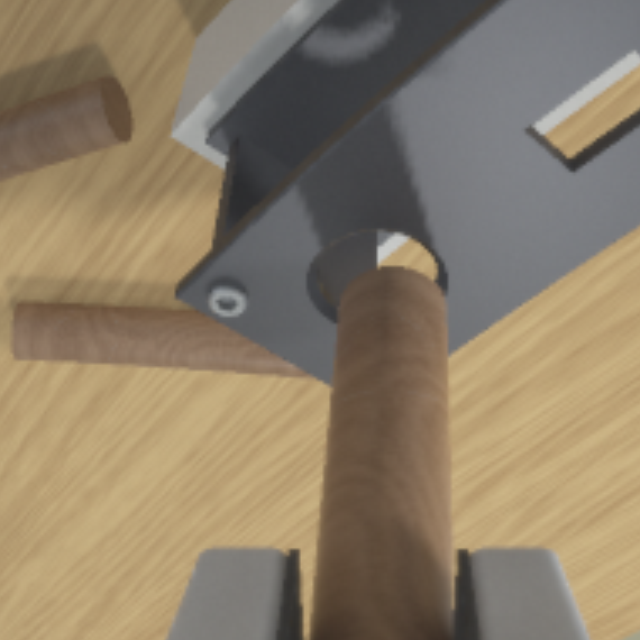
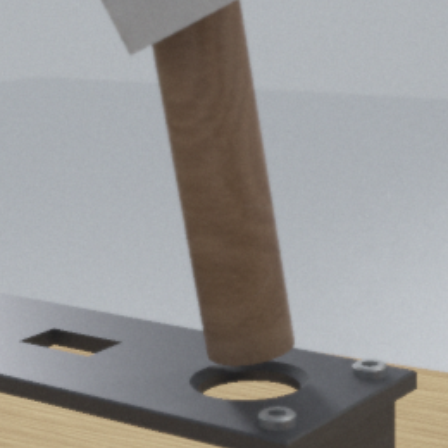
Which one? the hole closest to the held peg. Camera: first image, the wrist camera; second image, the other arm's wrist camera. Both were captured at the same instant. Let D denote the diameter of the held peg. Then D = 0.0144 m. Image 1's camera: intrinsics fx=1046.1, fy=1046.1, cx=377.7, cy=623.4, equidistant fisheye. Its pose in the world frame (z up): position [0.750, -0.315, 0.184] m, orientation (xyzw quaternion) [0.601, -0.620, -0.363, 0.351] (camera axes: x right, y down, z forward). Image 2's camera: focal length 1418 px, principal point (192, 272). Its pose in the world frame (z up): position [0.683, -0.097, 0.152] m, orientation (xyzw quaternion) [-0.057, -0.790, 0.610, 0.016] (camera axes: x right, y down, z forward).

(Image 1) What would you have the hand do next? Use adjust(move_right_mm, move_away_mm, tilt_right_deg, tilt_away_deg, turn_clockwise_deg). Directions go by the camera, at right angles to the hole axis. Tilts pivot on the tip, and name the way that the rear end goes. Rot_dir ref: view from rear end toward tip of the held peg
adjust(-2.1, -0.7, 2, 7, 0)
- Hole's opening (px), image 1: (377, 283)
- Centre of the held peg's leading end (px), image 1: (393, 309)
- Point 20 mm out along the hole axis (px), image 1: (377, 391)
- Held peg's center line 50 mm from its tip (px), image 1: (382, 605)
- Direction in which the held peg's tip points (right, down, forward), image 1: [0.03, -0.80, 0.60]
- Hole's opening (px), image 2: (249, 379)
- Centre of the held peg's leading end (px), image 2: (251, 348)
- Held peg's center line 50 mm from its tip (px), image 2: (199, 42)
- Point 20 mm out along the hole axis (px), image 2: (244, 259)
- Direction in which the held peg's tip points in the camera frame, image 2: [0.17, 0.94, 0.29]
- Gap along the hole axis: 4 mm
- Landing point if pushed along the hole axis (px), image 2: (252, 374)
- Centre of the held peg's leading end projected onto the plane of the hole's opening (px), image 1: (392, 287)
